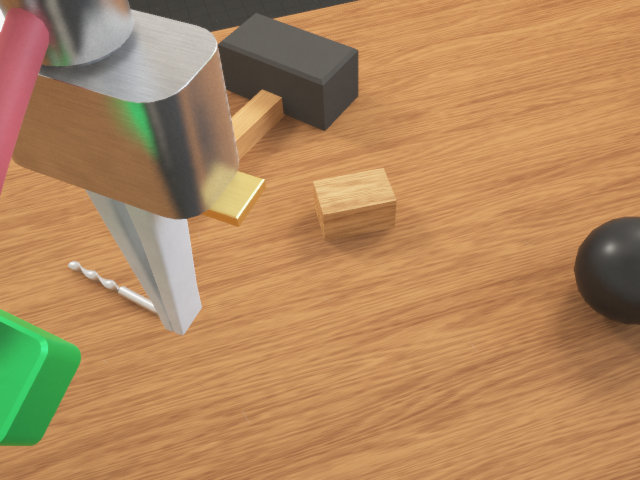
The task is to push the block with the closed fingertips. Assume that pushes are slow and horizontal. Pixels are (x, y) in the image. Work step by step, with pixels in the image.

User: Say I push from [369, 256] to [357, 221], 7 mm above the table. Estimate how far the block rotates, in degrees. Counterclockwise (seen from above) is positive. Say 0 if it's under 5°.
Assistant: Center of mass: [354, 204]
The line of the push goes through the center of mass.
That leaves almost no lever to turn it.
Answer: 0
